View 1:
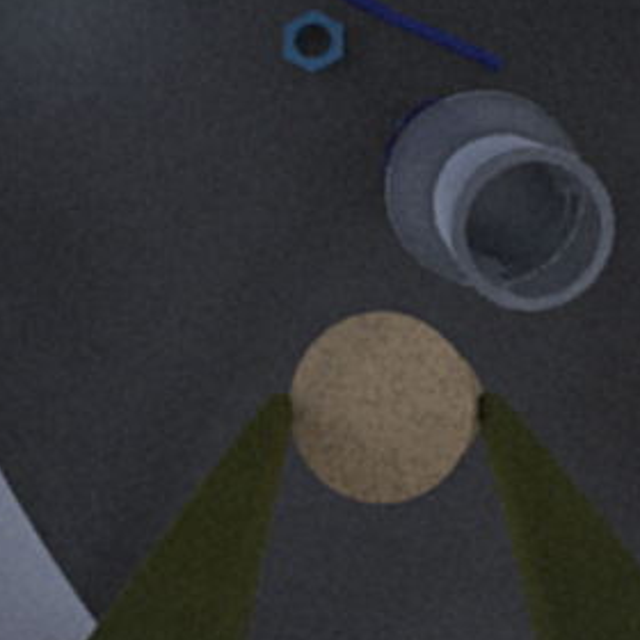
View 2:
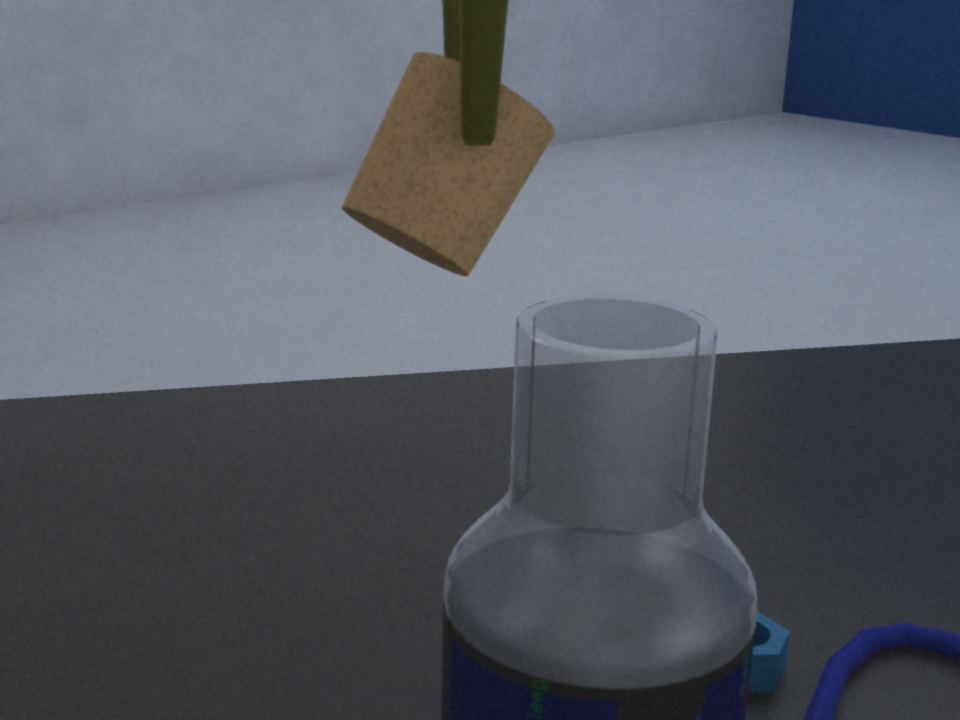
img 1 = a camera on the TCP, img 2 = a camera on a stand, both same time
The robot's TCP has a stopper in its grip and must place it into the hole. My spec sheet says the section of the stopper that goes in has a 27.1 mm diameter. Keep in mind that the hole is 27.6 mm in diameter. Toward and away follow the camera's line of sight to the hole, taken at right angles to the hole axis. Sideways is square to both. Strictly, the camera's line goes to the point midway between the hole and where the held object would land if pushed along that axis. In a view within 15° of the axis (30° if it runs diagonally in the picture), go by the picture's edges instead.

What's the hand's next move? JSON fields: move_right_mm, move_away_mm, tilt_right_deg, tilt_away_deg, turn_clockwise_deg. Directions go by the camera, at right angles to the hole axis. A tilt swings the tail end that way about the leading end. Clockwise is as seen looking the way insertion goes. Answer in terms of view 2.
{"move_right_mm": 36.5, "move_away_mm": -17.4, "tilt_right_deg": -26, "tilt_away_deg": -23, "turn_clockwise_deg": 0}
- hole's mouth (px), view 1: (535, 231)
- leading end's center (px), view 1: (420, 405)
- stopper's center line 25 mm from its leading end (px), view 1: (385, 407)
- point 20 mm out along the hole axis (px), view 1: (568, 260)
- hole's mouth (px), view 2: (616, 322)
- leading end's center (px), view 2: (405, 242)
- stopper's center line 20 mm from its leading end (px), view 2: (458, 143)
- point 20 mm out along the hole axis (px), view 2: (623, 203)
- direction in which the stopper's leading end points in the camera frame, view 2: [-0.47, 0.88, -0.05]
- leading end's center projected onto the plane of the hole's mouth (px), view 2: (404, 286)
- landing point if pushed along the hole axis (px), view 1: (417, 386)

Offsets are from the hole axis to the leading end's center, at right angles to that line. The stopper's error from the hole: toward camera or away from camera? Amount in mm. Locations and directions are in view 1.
Away from camera, 20.6 mm.

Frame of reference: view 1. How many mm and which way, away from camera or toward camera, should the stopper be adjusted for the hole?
20.6 mm toward the camera.
